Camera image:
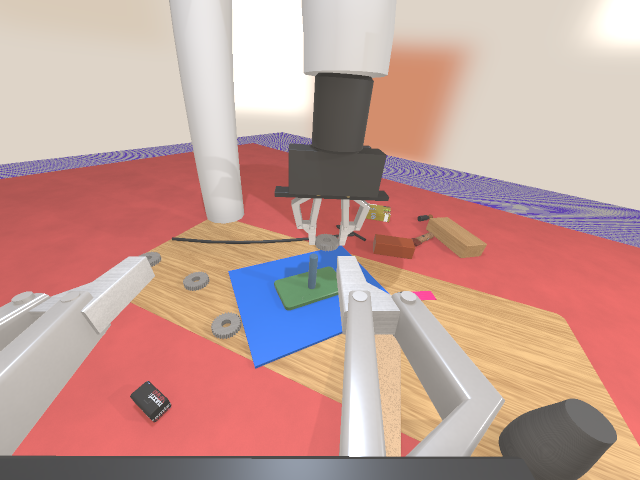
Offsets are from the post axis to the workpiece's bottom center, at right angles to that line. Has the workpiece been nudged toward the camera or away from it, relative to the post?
Away from it
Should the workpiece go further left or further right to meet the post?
left
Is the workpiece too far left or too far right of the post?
right
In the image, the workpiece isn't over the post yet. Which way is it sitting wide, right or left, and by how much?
Right, 15.0 mm
